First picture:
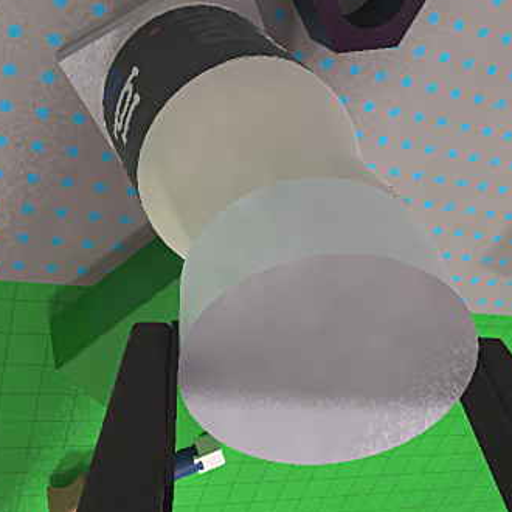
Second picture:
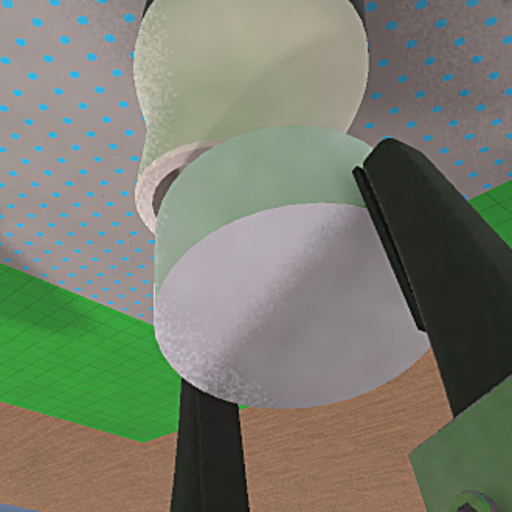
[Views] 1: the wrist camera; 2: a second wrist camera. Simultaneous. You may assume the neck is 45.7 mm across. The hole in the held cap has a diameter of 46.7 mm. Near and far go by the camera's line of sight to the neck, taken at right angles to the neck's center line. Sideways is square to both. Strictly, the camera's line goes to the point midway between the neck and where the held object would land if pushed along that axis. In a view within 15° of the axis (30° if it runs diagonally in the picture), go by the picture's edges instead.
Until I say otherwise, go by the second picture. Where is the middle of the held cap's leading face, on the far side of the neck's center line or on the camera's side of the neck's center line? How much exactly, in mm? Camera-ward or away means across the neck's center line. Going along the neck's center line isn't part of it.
Camera's side, 6.5 mm

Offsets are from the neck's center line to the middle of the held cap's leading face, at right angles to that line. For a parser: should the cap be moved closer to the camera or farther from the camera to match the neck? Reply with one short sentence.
It should be moved farther from the camera.

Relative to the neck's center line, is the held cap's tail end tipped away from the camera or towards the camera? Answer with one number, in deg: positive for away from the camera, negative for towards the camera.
-15.6

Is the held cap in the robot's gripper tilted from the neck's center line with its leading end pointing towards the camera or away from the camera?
Away

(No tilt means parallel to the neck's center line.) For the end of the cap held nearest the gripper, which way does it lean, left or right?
right

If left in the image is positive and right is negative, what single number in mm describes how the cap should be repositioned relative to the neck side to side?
+9.6 mm
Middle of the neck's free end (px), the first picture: [327, 272]
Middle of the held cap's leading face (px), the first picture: [306, 287]
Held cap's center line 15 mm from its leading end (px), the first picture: [318, 339]
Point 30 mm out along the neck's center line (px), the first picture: [401, 368]
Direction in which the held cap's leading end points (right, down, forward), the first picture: [-0.01, -0.59, 0.81]
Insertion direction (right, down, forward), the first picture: [-0.32, -0.57, 0.75]
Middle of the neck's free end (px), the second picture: [235, 212]
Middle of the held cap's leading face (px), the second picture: [280, 233]
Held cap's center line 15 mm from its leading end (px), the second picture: [292, 285]
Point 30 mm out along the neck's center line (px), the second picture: [224, 337]
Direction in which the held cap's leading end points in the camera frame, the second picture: [-0.01, -0.59, 0.81]
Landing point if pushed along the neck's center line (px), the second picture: [281, 197]
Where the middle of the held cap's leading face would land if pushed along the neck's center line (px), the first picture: [287, 260]

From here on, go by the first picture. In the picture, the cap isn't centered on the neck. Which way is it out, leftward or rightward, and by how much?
Leftward, 5.3 mm
